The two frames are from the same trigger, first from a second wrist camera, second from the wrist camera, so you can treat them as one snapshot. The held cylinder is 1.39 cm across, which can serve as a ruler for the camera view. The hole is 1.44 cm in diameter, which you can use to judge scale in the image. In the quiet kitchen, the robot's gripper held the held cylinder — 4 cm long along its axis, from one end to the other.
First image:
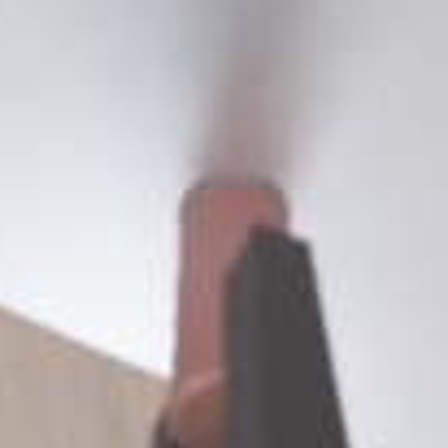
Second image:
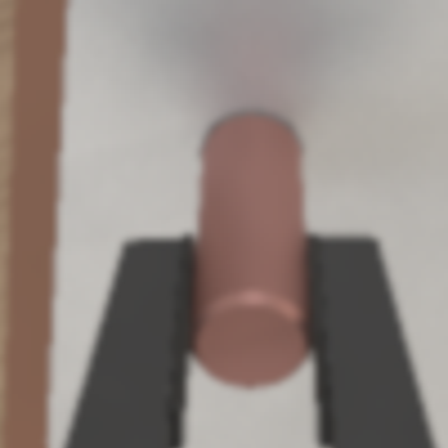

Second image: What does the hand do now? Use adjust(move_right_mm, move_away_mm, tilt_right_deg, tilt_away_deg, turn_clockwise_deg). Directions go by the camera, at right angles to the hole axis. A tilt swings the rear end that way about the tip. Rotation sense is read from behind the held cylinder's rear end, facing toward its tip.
adjust(0.0, 0.0, 0, 0, 0)
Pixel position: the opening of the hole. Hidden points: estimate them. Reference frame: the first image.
(234, 219)
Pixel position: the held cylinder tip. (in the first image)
(234, 219)
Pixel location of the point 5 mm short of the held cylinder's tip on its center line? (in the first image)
(234, 241)
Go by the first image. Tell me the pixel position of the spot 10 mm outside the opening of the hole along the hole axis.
(234, 263)
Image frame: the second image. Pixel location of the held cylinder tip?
(251, 154)
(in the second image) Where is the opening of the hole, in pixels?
(251, 154)
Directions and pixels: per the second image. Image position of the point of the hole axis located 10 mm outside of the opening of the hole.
(251, 195)
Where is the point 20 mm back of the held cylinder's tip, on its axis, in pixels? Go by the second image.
(251, 240)
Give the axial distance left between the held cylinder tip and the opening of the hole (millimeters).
0.1
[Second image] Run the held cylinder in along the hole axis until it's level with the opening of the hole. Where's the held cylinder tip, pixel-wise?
(251, 154)
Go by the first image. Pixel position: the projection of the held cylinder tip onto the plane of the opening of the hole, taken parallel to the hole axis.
(234, 219)
